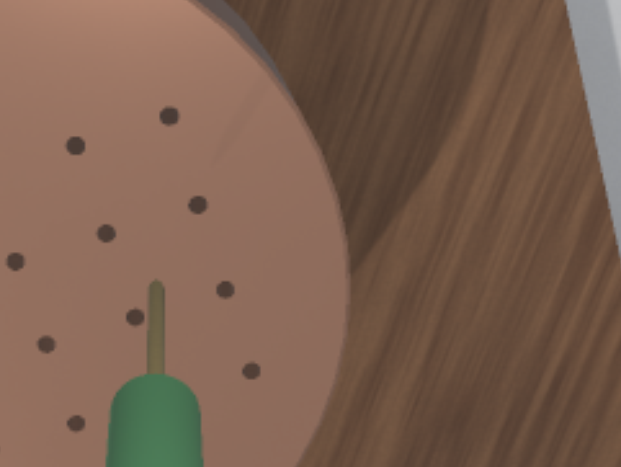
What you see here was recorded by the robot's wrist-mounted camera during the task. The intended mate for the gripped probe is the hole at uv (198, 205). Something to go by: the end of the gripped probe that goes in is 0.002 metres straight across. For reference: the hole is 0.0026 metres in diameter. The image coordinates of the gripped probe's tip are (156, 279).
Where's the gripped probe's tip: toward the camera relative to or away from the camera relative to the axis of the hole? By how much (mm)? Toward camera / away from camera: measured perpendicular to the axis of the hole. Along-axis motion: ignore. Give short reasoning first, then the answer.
Tip at (156, 279), hole at (198, 205)
Gap along the axis ≈ 9.3 mm
Pushed straight in, it lands at (153, 254)
Its miss has a component of 41.6 px away from the camera
Scale that way ≈ 6.84 px/mm
Offset = 41.6 / 6.84 = 6.1 mm
Final answer: Away, 6.1 mm
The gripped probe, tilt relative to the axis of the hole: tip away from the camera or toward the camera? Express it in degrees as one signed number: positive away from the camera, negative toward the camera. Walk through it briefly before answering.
If it were straight, the gripped probe would be seen about 22° from end-on
It's seen about 22° from end-on
Its tail end leans 22 - 22 = 0°
Final answer: 0
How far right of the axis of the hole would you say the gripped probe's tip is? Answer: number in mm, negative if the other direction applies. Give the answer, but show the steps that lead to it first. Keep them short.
Tip at (156, 279), hole at (198, 205)
Gap along the axis ≈ 9.3 mm
Pushed straight in, it lands at (153, 254)
Its miss has a component of 51.6 px left
Scale that way ≈ 7.28 px/mm
Offset = 51.6 / 7.28 = 7.1 mm
Final answer: -7.1
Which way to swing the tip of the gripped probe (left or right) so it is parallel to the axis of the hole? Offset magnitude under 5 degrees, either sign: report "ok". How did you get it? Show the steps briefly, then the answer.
Tip at (156, 279)
30 mm back along its center line: (155, 380)
If it were straight, that would be at (167, 381)
The difference has a component of 12.2 px left
At about 9.01 px/mm, that's 12.2 / 9.01 = 1.4 mm
Its tail end leans asin(1.4 / 30) = 3° that way, so its tip points right
Final answer: ok
